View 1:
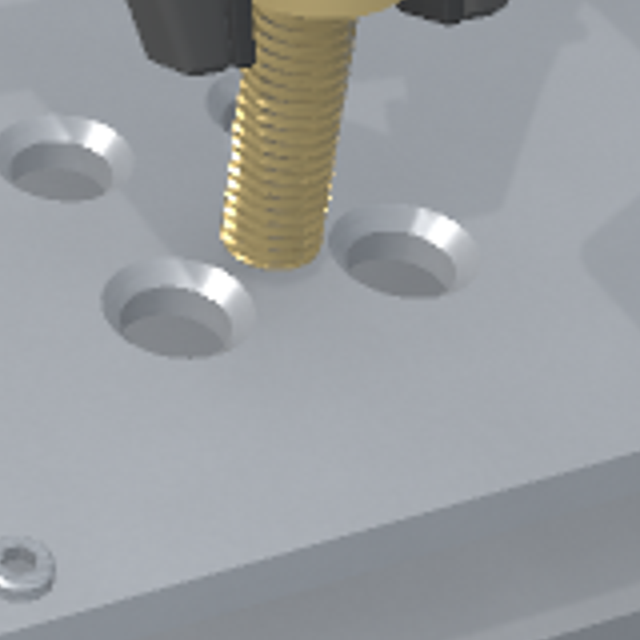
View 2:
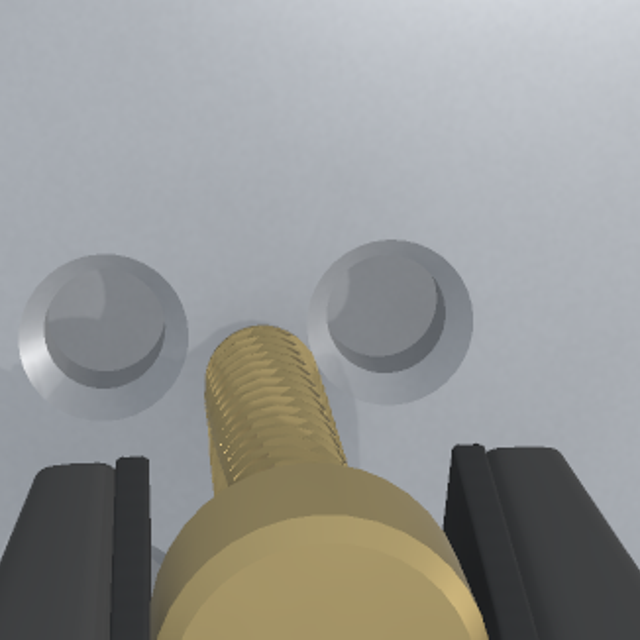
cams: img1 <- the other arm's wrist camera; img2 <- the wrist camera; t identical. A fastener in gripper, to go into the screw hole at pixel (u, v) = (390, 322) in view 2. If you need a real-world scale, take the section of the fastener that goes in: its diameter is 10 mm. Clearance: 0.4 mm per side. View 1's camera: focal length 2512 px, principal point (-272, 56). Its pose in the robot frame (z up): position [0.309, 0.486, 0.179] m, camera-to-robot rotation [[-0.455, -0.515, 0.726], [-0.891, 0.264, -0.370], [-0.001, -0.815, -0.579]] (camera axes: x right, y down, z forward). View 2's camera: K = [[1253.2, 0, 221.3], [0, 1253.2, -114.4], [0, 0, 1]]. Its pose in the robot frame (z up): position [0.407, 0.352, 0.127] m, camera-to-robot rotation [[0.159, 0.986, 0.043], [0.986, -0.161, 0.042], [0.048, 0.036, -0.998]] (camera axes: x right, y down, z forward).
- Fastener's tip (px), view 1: (270, 241)
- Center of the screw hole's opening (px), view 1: (178, 307)
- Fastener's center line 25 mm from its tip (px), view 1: (301, 30)
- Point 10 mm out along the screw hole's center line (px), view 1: (189, 226)
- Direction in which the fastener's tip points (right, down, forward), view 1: [0.01, 0.82, 0.58]
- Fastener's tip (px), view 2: (260, 379)
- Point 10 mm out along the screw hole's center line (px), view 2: (413, 370)
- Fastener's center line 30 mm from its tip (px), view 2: (303, 590)
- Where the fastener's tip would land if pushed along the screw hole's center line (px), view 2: (258, 367)
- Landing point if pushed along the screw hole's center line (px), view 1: (267, 259)
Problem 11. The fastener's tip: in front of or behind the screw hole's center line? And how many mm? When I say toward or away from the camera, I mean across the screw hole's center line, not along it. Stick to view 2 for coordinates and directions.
0 mm
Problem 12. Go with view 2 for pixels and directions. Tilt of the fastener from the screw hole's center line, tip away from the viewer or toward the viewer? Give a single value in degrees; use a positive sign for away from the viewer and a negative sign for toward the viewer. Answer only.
-1
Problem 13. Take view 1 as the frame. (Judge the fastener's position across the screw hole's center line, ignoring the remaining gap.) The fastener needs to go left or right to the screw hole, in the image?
Left
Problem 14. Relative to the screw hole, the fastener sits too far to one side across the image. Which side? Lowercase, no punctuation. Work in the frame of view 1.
right
